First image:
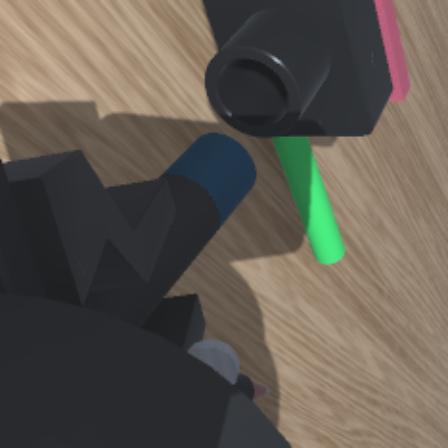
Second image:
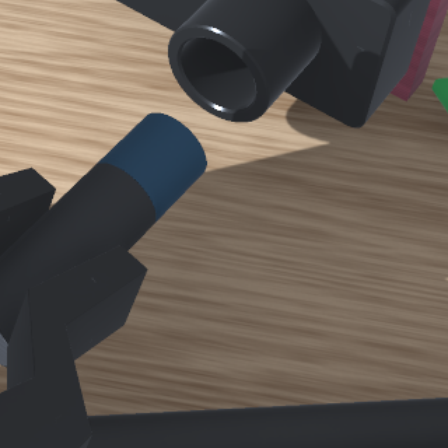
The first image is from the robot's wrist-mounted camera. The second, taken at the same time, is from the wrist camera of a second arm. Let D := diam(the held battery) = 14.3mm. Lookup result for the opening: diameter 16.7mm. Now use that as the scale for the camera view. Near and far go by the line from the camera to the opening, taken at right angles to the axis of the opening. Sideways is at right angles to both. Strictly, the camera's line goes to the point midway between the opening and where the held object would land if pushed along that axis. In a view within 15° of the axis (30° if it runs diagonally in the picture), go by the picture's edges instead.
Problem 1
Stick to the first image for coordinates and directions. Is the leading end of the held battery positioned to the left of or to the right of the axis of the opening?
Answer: right

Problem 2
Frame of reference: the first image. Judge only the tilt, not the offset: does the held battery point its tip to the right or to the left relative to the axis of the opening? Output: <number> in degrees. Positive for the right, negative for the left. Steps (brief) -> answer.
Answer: Tip at [224, 163]
30 mm back along its center line: [136, 261]
If it were straight, that would be at [146, 269]
The difference has a component of 12.3 px to the left
At about 6.11 px/mm, that's 12.3 / 6.11 = 2.0 mm
Its tail end leans asin(2.0 / 30) = 4° that way, so its tip points to the right
Final answer: 4

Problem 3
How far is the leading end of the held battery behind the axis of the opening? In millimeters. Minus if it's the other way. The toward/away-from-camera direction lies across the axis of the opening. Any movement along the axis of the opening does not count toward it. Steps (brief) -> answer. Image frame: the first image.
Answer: The first image: tip at [224, 163], opening at [251, 94]
The second image: tip at [175, 143], opening at [216, 75]
Let g be the gap along the axis, d the offset away from the first image's camera, and s the offset to the right in the first image
s ≈ 4.2 mm
In the first image it looks 13.7 mm out along the axis: 0.64 g + 0.77 d - 0.02 s = 13.7
In the second image it looks 3.1 mm across the axis (right is positive): 0.91 d + 0.41 s = 3.1
Solving: g = 19.7 mm, d = 1.5 mm
Final answer: 1.5

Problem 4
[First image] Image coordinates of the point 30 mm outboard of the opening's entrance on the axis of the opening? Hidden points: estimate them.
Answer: [185, 177]

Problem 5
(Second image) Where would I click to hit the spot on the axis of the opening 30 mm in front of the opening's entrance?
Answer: [122, 173]

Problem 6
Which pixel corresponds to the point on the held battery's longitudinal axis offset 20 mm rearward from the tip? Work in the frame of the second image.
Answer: [103, 214]

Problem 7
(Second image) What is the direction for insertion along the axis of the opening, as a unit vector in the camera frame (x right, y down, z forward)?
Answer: [0.63, -0.57, 0.53]

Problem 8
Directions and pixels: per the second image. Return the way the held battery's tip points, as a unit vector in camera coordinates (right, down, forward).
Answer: [0.67, -0.57, 0.47]

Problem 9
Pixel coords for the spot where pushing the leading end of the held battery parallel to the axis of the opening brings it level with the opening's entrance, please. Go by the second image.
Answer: [235, 79]

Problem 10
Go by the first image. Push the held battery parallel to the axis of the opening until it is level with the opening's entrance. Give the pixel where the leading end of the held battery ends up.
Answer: [263, 110]

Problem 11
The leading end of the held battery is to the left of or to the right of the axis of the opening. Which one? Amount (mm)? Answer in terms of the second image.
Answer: right, 3.1 mm
